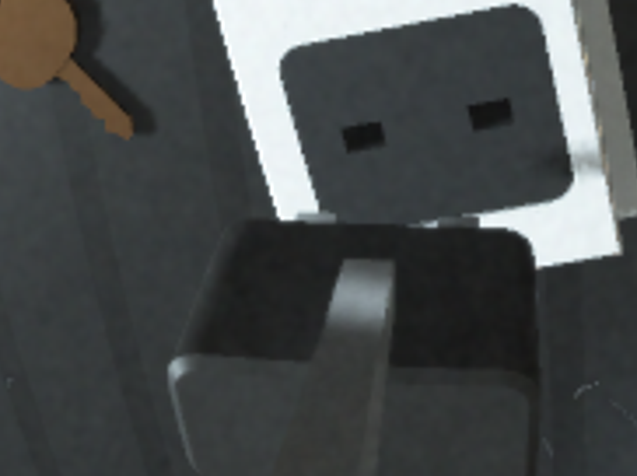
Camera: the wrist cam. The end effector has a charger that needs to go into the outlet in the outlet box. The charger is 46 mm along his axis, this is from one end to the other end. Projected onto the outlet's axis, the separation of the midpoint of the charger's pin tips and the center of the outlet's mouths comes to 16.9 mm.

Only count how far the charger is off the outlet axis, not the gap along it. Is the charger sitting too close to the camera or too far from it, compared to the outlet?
Too far

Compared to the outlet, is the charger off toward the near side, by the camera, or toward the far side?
Toward the far side, 10.5 mm.

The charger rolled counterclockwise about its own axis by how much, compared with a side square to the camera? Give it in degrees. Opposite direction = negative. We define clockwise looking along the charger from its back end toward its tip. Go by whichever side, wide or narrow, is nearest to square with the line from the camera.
10

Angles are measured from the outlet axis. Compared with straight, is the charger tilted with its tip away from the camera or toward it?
It's tilted with its tip toward the camera.

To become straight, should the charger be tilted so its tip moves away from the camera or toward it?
It should be tilted so its tip moves away from the camera.

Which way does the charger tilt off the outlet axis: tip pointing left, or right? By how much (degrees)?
Left, 4 deg

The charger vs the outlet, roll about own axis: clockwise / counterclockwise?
Clockwise

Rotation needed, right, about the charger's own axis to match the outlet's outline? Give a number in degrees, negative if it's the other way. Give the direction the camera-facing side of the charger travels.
-13

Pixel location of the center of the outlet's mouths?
(426, 126)

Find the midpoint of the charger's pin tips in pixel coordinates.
(388, 223)

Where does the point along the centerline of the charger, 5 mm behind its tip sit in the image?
(385, 242)

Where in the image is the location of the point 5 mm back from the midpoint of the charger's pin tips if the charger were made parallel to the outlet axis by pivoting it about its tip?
(383, 238)

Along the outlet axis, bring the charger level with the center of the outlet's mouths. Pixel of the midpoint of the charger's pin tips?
(402, 177)

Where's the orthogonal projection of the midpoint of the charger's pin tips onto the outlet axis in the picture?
(414, 168)
